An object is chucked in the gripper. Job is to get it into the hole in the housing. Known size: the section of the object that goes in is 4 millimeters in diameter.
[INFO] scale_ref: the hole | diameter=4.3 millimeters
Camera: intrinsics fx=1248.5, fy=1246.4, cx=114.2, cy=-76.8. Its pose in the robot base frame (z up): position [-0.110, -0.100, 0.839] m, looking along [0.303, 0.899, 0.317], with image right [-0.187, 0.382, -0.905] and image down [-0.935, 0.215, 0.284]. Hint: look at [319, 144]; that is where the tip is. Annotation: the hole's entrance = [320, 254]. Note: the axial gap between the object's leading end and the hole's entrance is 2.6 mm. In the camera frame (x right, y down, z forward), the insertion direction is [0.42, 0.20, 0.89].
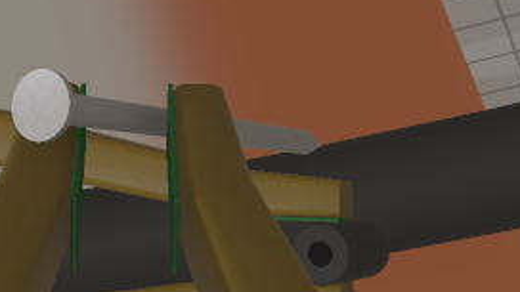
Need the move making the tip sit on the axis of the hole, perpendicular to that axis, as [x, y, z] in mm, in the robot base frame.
[-17.7, 0.2, 5.1]
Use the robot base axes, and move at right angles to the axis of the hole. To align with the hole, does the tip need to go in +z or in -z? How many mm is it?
+z, 5.1 mm
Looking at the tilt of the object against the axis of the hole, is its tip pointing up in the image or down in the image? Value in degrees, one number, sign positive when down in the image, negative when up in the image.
1
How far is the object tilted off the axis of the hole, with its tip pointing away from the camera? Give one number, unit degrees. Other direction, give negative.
-10
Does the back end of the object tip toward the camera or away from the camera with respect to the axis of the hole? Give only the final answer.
away
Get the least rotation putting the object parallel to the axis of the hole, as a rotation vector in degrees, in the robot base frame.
[9, 0, -3]
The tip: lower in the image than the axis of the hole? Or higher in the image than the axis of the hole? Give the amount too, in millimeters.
higher, 18.4 mm
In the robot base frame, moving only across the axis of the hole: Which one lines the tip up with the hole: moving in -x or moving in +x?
-x
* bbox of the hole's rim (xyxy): [307, 241, 332, 267]
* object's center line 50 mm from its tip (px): [165, 122]
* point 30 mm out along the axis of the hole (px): [265, 260]
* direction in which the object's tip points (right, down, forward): [0.56, 0.20, 0.80]
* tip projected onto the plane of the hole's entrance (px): [323, 145]
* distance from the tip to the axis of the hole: 18.4 mm
